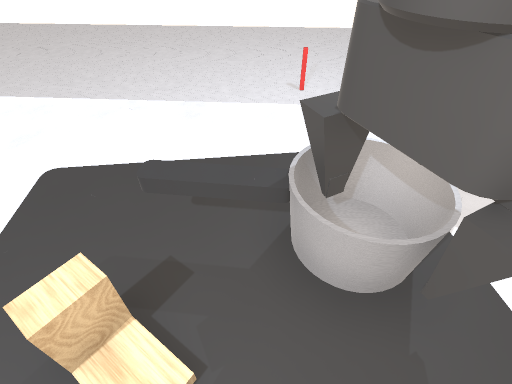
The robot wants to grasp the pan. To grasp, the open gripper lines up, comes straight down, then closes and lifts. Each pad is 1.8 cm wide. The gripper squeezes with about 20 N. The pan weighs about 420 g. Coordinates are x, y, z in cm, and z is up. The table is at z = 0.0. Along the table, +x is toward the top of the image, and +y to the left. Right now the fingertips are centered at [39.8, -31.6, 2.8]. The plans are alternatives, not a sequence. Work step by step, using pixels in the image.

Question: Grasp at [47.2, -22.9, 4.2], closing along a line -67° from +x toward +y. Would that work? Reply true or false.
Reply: Open fingertips: [202, 170] and [299, 146]
Their height above the table: 4.2 cm
Way in: a finger hits the pan at [193, 162].
Answer: false

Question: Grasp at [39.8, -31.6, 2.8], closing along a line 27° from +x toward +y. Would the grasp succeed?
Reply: Open fingertips: [334, 195] and [429, 286]
Their height above the table: 2.8 cm
Way in: clear.
The fingers overlap it by 3.4 cm from their tips.
Width at the pads: 0.7 cm
Once gripped, the pads press on it about 5° from head-on.
Weight: about 420 g
Center of mass: [346, 215], 5.5 cm horizontally from the middle of where it's gripped
The pads can hold that.
Answer: Yes

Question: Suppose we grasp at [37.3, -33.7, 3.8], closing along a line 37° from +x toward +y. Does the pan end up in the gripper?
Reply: Open fingertips: [365, 213] and [507, 313]
Their height above the table: 3.8 cm
Way in: clear.
The fingers overlap it by 2.5 cm from their tips.
Width at the pads: 0.6 cm
Once gripped, the pads press on it about 5° from head-on.
Weight: about 420 g
Center of mass: [346, 215], 5.7 cm horizontally from the middle of where it's gripped
The pads can hold that.
Answer: Yes.
